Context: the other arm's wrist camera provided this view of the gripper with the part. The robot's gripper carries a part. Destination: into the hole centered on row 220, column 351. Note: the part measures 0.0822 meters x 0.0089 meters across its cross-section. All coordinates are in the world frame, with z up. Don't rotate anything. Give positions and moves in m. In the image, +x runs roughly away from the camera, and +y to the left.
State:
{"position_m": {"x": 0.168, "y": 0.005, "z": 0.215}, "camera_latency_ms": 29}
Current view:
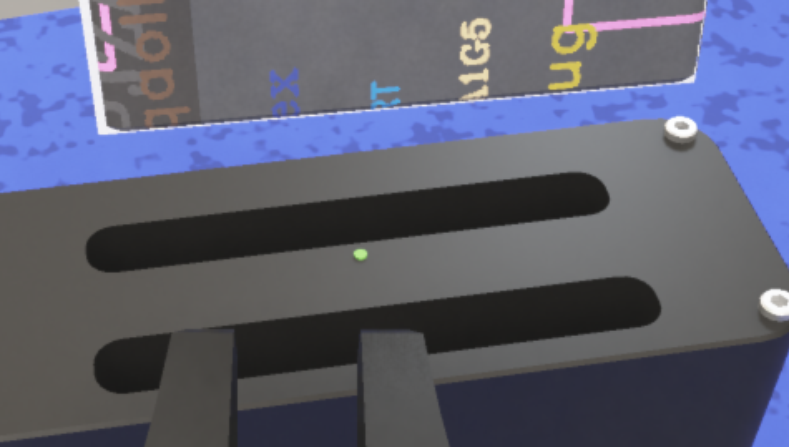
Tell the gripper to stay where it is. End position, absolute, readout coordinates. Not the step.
{"x": 0.168, "y": 0.005, "z": 0.215}

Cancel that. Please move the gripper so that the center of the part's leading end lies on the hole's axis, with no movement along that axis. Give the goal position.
{"x": 0.176, "y": 0.012, "z": 0.215}

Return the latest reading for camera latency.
29 ms
